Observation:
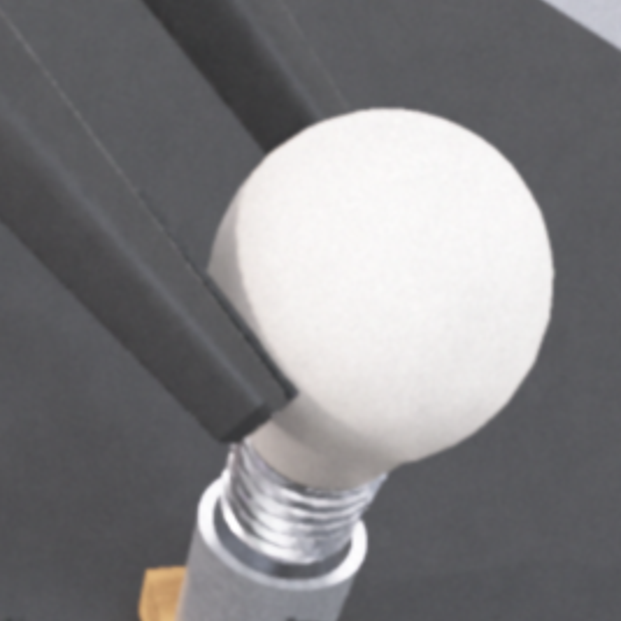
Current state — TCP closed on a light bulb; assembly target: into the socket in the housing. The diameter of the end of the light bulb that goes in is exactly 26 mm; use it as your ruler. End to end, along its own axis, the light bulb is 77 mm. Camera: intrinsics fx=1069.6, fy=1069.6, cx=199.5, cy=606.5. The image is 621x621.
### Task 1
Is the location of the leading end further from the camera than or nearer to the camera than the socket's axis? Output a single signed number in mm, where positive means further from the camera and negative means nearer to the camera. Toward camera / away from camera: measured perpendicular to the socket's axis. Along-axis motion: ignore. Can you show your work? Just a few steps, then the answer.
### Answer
Leading end at x=288, y=504, socket at x=282, y=525
Gap along the axis ≈ 5.2 mm
Pushed straight in, it lands at x=282, y=524
Its miss has a component of 1.1 px further from the camera
Scale that way ≈ 3.73 px/mm
Offset = 1.1 / 3.73 = 0.3 mm
=> +0.3

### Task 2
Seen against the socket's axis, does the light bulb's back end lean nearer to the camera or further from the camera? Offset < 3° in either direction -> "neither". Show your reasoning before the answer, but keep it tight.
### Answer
Leading end at x=288, y=504
50 mm back along its center line: x=365, y=318
If it were straight, that would be at x=368, y=258
The difference has a component of 47.5 px nearer to the camera
At about 3.73 px/mm, that's 47.5 / 3.73 = 12.7 mm
Its back end leans asin(12.7 / 50) = 15° that way, so its leading end points further from the camera
=> Nearer
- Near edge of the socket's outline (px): x=266, y=575
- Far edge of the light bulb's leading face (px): x=306, y=453
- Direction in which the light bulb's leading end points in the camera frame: [-0.14, 0.43, 0.89]
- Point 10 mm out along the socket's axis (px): x=295, y=486
